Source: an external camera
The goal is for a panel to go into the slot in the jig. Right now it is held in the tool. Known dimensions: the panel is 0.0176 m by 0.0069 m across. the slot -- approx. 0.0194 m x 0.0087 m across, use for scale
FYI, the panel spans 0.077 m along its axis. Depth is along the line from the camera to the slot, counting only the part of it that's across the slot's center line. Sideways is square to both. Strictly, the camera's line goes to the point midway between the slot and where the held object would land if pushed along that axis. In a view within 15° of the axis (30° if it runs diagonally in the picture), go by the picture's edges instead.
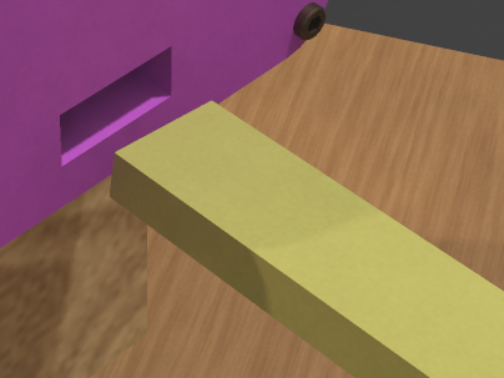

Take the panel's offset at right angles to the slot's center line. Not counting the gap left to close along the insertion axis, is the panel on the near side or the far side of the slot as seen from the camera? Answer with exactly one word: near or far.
far
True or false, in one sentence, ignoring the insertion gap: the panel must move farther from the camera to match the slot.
False, it must not move farther from the camera.
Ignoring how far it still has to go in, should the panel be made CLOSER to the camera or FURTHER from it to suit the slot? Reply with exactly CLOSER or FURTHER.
CLOSER
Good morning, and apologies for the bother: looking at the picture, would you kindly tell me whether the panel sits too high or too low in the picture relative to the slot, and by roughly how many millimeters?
Too low, by 1.1 mm
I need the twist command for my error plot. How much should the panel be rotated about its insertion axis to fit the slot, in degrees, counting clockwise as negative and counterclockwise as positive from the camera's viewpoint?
8.1°
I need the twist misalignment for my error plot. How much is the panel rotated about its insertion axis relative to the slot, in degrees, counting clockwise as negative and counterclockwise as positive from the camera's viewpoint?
-8.1°
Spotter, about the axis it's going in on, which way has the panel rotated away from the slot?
Clockwise
